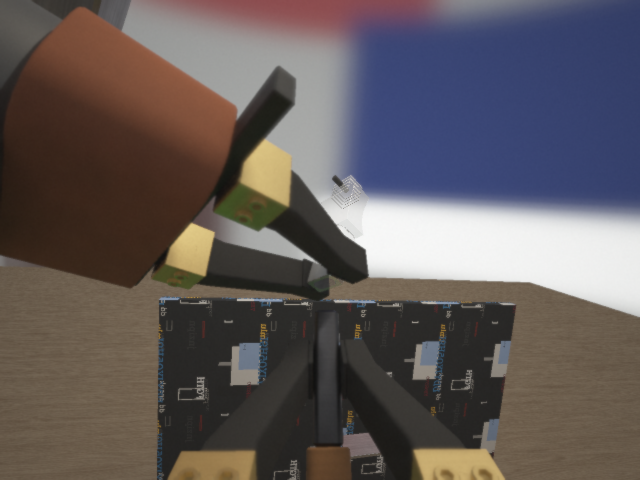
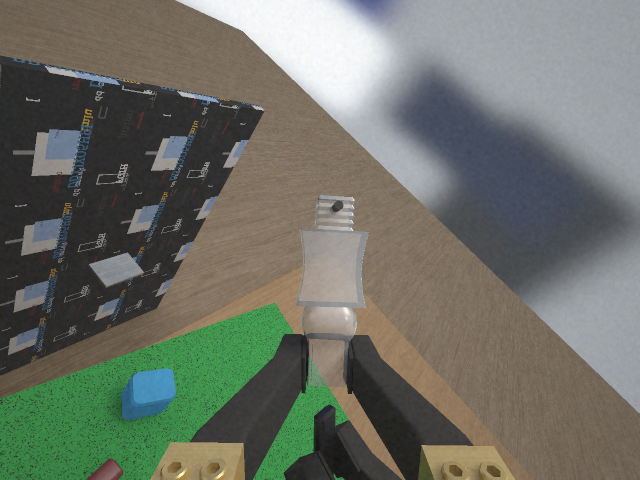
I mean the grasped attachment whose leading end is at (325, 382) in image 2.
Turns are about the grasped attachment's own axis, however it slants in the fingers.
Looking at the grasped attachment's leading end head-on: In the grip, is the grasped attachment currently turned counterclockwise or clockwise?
Clockwise
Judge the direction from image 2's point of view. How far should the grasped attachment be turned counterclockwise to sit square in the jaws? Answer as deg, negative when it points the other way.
-6
